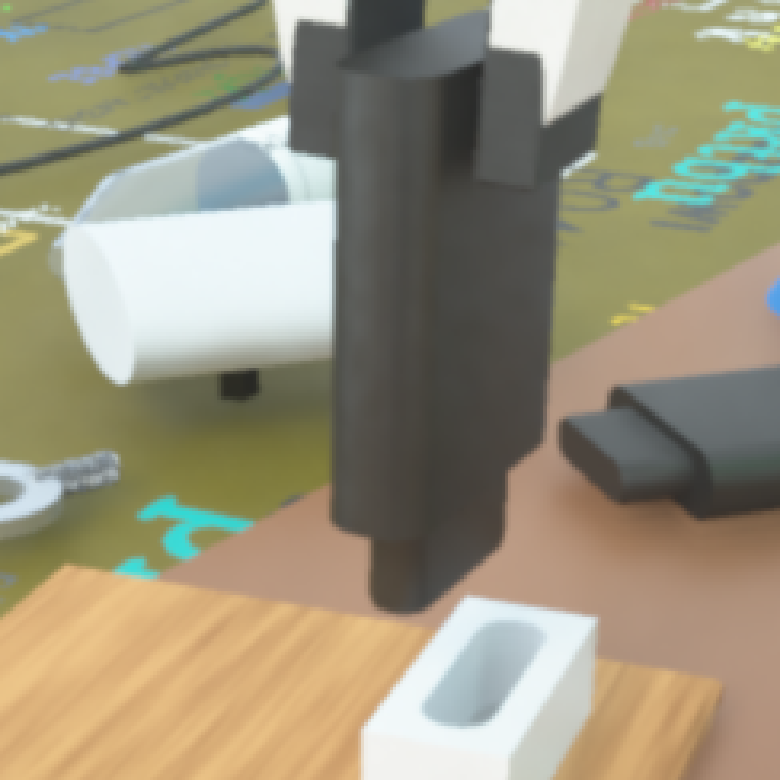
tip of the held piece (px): (438, 571)
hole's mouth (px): (485, 671)
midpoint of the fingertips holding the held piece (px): (443, 152)
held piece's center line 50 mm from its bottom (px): (458, 59)
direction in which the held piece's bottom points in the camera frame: [-0.02, 0.88, 0.48]
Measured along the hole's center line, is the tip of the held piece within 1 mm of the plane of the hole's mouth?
no
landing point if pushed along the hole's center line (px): (436, 659)
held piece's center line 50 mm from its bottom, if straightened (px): (450, 60)
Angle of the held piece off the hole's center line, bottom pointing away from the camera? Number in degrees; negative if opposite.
0
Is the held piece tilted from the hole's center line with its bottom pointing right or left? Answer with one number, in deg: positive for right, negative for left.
-1
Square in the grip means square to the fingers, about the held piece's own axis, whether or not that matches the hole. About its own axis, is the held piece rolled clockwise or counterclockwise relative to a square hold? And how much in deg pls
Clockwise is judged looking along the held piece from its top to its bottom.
clockwise, 6 degrees
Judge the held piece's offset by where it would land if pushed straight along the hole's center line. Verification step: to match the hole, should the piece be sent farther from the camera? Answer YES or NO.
NO
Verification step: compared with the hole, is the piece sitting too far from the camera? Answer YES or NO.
YES
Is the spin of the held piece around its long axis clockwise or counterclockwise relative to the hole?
clockwise
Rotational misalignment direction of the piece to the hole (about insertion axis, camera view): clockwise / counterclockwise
clockwise
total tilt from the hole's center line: 1 degree
